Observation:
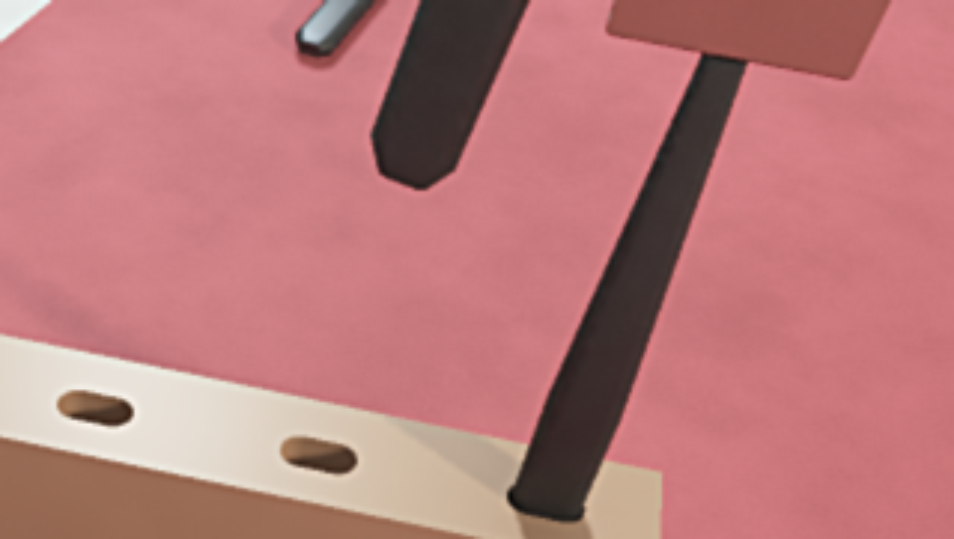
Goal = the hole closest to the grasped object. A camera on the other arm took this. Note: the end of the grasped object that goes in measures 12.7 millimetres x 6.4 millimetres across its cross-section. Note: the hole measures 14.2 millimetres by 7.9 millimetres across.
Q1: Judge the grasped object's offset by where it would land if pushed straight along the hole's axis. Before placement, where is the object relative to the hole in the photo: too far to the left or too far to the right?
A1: It's too far to the right.
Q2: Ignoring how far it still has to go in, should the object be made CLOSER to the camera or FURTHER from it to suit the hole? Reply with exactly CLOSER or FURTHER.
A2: FURTHER
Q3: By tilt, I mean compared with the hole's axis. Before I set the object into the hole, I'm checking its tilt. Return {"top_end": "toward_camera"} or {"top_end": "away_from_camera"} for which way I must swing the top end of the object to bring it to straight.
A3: {"top_end": "toward_camera"}
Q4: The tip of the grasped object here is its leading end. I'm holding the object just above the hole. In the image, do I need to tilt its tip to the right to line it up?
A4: Yes
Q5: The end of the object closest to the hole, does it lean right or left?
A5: It leans left.
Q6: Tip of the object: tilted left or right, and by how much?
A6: Left by 11°
